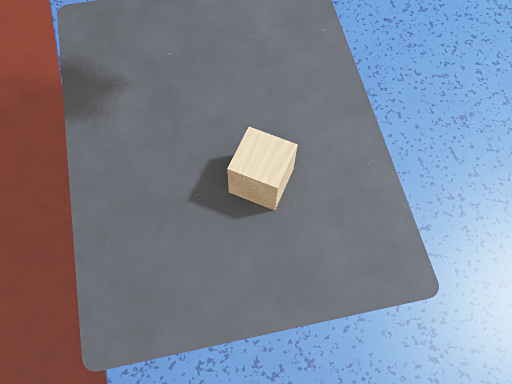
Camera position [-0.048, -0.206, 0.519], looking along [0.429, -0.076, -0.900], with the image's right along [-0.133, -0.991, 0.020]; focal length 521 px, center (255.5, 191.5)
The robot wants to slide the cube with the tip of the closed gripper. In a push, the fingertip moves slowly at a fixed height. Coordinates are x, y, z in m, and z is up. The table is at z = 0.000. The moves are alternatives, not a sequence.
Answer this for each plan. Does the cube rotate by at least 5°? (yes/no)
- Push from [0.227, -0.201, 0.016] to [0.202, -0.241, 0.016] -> yes
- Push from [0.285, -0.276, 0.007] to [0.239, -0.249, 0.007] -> yes
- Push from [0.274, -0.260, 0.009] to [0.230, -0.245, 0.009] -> yes
